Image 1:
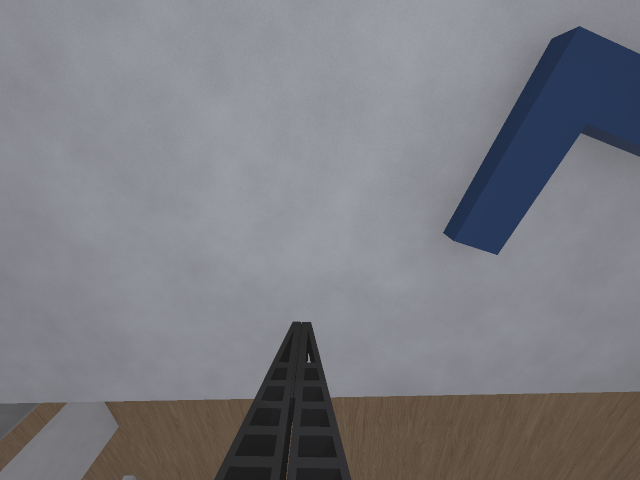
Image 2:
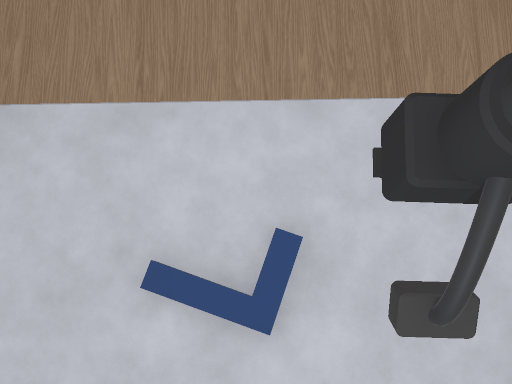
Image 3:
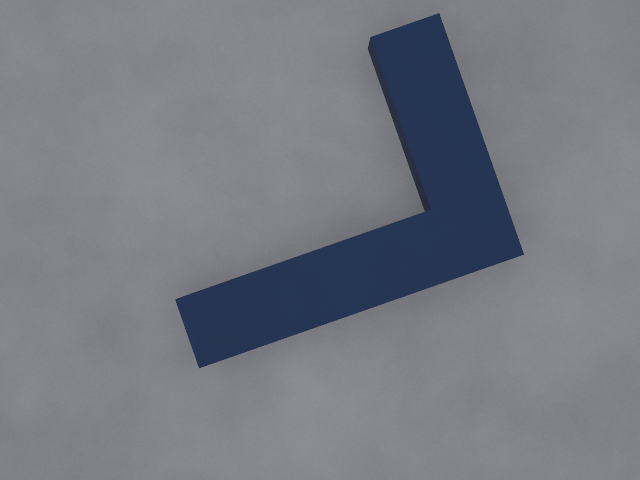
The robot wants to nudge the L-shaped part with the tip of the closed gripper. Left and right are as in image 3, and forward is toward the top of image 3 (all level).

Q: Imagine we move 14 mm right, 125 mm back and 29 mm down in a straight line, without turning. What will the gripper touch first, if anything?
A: Nothing
